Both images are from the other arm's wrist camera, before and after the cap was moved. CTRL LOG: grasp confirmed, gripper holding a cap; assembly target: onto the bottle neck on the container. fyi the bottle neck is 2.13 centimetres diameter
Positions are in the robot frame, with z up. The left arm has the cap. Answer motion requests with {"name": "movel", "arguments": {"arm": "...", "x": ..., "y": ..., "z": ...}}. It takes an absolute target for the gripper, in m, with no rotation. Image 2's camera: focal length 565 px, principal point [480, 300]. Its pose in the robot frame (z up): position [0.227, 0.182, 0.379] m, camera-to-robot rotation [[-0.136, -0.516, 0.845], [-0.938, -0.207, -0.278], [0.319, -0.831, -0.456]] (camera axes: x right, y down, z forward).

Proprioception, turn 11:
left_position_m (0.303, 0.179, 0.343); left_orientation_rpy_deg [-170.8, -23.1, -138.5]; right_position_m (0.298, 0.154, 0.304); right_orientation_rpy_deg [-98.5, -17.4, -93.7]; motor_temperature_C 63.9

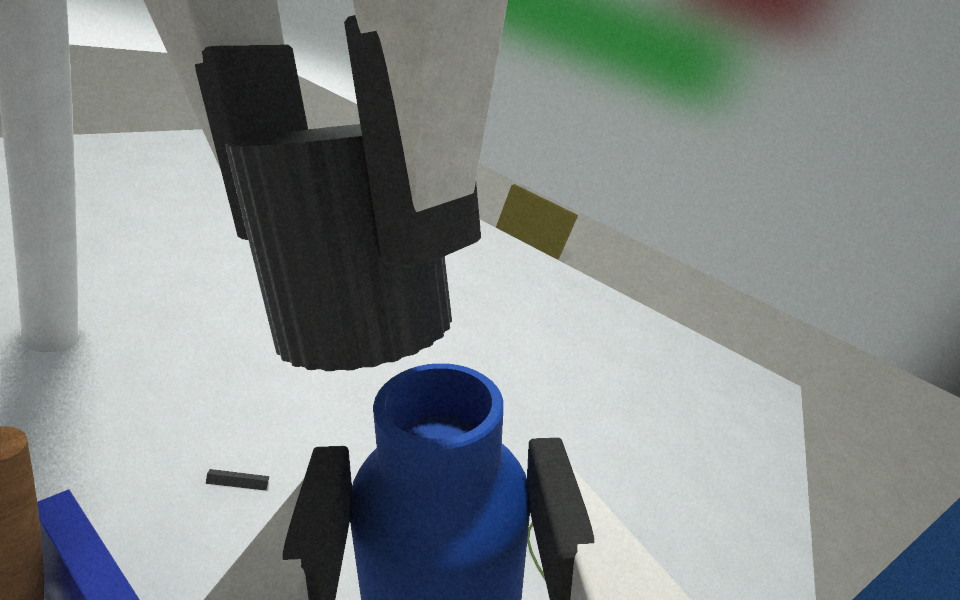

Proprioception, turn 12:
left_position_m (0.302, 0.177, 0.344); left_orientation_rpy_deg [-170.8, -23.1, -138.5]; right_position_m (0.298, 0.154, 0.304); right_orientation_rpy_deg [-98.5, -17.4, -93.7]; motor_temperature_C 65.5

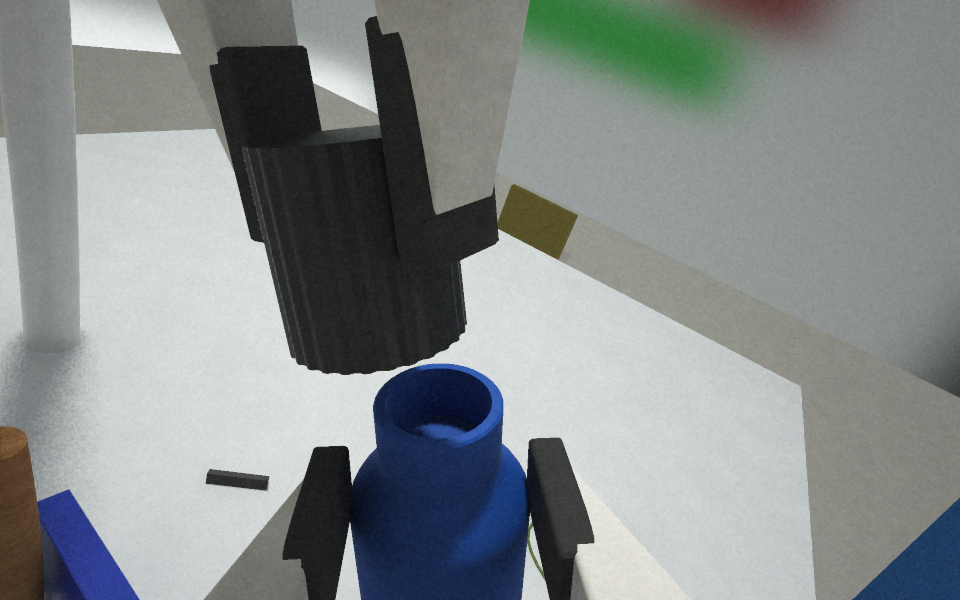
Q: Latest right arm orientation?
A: [-98.5, -17.4, -93.7]
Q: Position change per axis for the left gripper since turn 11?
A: (-0.001, -0.002, 0.001)
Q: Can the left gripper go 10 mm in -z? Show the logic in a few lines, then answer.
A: Now at (0.302, 0.177, 0.344)
Move by (0.000, 0.000, -0.010)
x: 0.302 + 0.000 = 0.302
y: 0.177 + 0.000 = 0.177
z: 0.344 - 0.010 = 0.334
Final answer: {"name": "movel", "arguments": {"arm": "left", "x": 0.302, "y": 0.177, "z": 0.334}}
